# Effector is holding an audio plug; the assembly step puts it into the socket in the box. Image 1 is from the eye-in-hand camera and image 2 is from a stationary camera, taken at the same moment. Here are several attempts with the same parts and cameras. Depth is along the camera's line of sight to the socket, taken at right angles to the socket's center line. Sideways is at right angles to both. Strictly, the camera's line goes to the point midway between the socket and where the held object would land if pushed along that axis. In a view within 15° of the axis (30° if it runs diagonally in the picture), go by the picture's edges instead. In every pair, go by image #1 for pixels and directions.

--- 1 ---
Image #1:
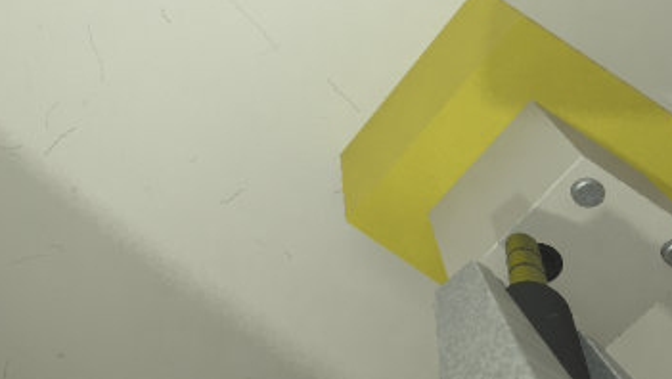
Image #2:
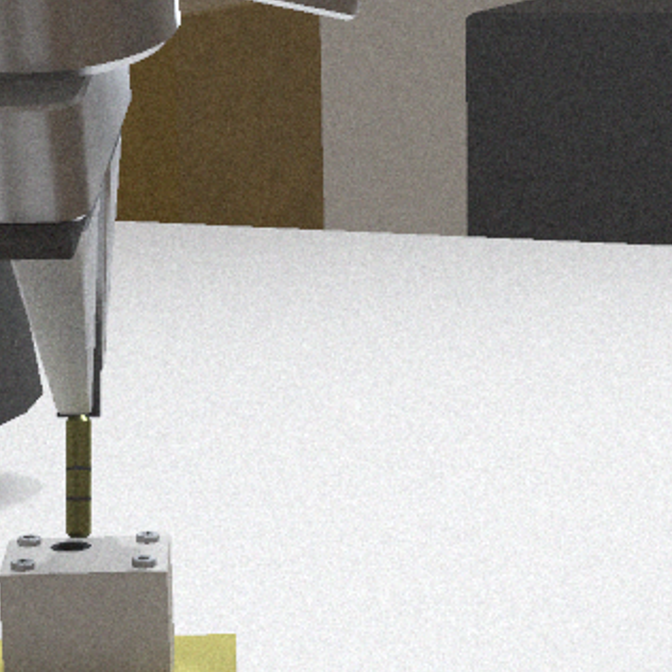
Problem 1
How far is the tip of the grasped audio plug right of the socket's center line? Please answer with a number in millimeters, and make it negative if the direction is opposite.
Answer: -1.0

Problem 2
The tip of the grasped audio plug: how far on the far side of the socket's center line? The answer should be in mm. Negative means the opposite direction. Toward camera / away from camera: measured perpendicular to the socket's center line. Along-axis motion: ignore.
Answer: -5.7
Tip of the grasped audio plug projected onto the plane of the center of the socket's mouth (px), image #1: x=520, y=244

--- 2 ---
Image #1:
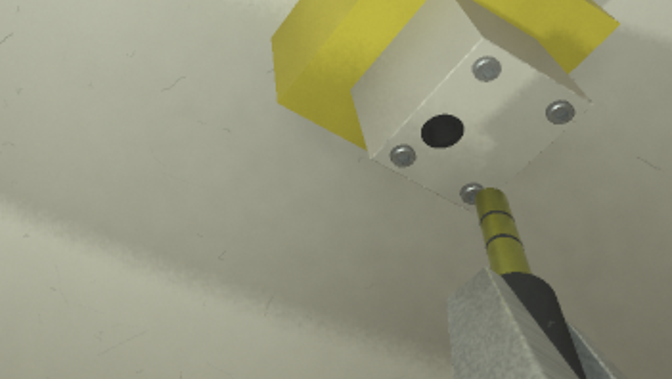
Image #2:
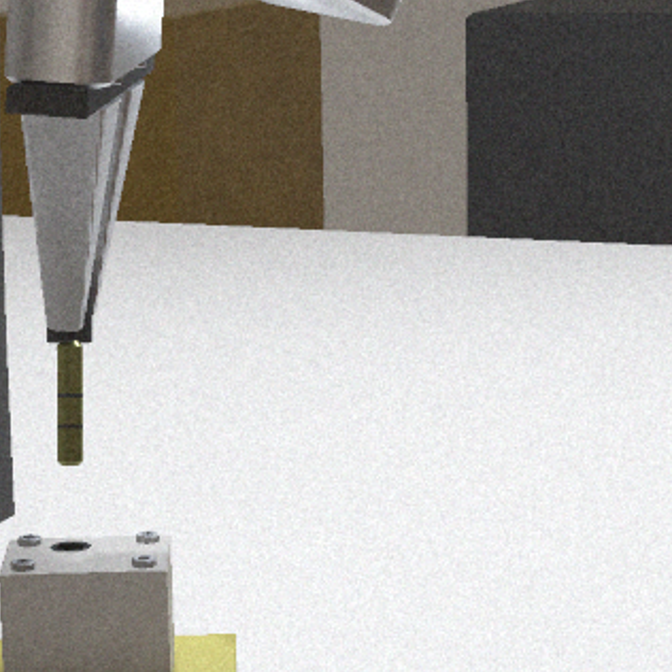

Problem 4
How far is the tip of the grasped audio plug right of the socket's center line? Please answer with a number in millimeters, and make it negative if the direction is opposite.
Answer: +2.8

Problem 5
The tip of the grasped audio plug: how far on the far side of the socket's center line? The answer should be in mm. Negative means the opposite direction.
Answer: +2.7
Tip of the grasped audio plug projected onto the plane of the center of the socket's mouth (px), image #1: x=457, y=135

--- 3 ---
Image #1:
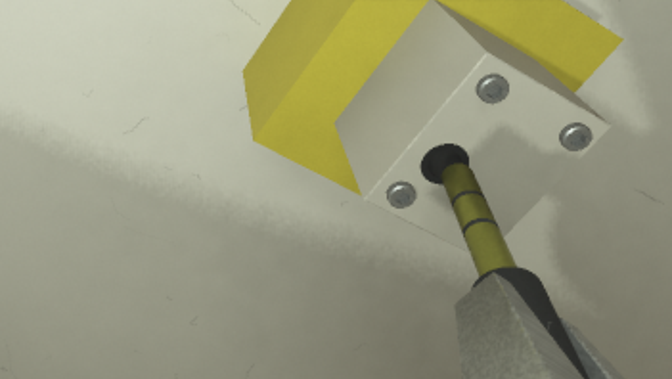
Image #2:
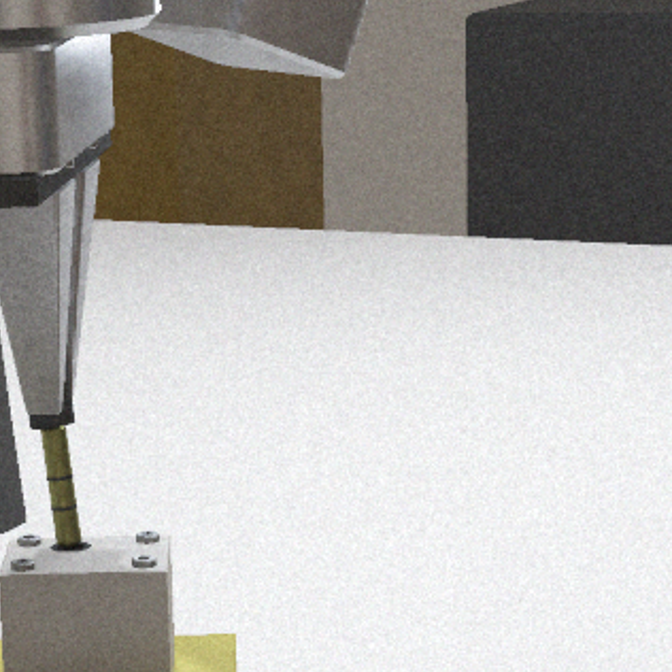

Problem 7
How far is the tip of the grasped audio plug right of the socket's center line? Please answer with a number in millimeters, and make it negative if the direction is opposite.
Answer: +0.9

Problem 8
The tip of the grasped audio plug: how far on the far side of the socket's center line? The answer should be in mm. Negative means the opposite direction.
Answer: +2.2
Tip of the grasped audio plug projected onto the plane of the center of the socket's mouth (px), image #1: x=453, y=169
